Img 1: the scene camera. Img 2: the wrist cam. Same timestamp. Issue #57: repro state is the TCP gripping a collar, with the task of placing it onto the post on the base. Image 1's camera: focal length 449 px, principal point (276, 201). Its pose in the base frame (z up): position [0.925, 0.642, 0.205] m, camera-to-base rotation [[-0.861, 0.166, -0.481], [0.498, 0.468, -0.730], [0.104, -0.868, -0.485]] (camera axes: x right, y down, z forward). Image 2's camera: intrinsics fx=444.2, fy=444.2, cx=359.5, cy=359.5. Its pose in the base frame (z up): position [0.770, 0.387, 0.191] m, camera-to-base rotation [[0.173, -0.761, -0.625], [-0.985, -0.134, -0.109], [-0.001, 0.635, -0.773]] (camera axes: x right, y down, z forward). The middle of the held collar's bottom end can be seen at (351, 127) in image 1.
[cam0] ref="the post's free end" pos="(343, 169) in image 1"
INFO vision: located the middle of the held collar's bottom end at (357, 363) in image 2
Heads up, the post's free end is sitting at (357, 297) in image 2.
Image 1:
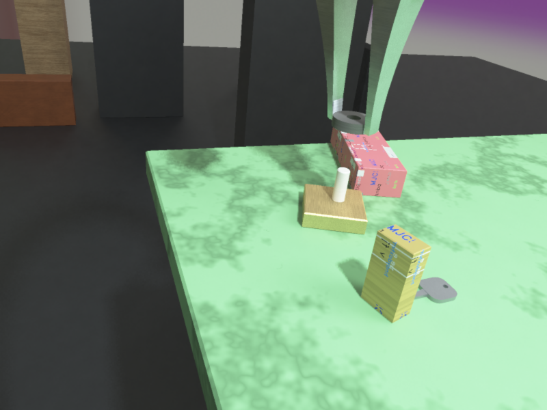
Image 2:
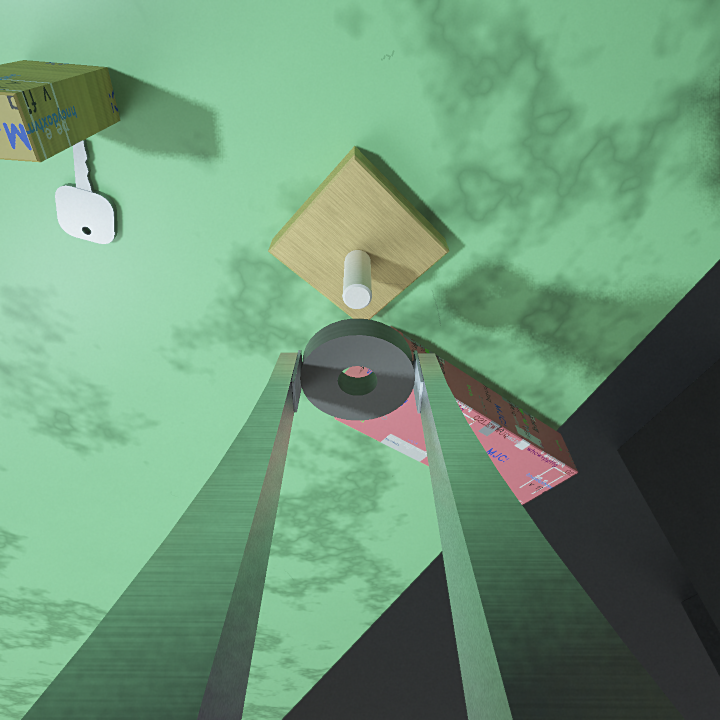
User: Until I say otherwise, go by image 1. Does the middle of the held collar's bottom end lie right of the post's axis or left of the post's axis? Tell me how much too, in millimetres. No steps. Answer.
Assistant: 0 mm
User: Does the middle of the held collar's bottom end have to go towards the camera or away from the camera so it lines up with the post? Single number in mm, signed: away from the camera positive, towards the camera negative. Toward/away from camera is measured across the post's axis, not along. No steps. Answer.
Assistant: 0
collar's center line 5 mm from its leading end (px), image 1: (353, 121)
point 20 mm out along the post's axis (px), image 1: (348, 148)
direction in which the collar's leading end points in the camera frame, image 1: [-0.10, 0.87, 0.48]
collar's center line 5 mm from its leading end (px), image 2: (357, 373)
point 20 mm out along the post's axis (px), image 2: (357, 328)
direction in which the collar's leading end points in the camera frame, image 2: [0.00, -0.64, 0.77]
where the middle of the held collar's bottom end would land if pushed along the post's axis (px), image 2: (358, 297)
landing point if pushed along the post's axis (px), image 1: (343, 169)
